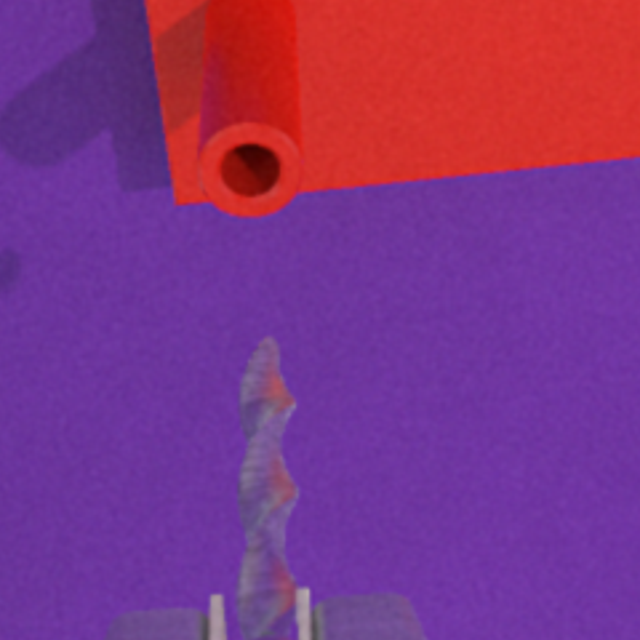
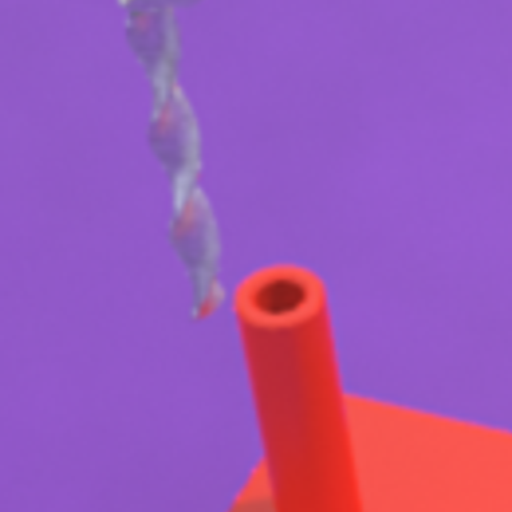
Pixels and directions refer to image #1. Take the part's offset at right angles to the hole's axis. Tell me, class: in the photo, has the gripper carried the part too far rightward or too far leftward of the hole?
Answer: It has carried it too far rightward.

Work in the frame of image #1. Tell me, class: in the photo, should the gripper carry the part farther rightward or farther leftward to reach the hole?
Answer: It should carry it farther leftward.

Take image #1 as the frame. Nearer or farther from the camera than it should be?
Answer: farther

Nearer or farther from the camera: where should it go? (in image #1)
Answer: nearer
